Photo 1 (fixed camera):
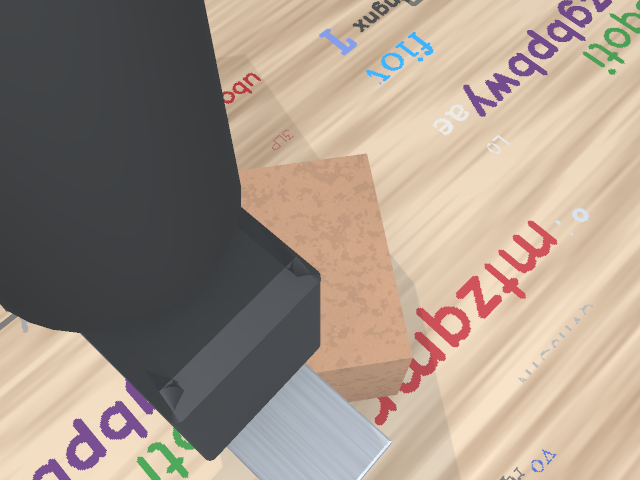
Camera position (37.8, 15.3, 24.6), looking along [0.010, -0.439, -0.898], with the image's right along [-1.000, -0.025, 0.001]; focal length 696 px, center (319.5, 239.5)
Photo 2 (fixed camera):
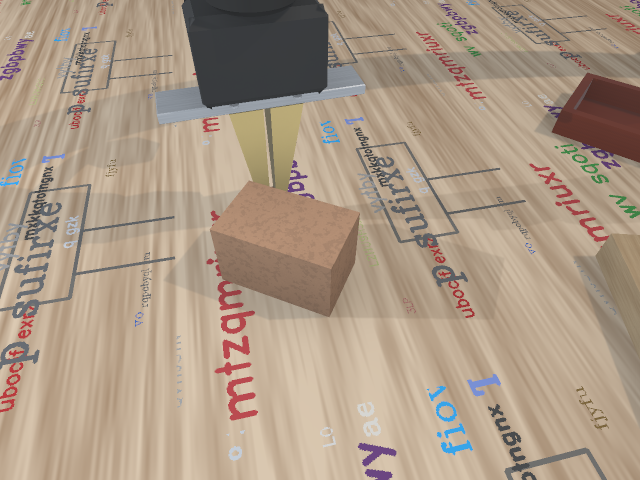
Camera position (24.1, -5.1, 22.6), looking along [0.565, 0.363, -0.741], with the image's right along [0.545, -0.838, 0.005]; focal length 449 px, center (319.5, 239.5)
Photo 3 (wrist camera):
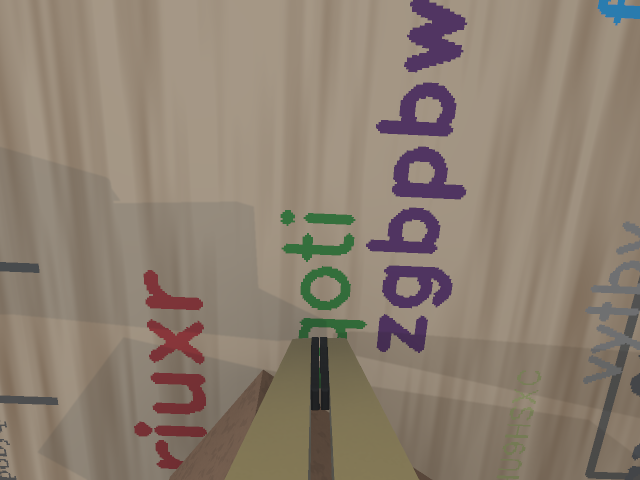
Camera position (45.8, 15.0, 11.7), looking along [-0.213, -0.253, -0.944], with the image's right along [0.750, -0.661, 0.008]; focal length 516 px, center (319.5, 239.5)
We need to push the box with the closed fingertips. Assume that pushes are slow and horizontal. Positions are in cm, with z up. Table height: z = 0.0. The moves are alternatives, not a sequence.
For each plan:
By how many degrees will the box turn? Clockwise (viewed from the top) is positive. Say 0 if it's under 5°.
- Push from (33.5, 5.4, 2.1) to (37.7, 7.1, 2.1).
14
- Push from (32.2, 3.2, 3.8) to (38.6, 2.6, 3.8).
-28
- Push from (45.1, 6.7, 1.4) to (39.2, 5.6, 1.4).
7
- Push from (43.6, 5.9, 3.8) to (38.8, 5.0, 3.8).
20
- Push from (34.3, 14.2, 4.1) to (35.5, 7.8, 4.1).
-15
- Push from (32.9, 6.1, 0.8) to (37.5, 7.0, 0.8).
14
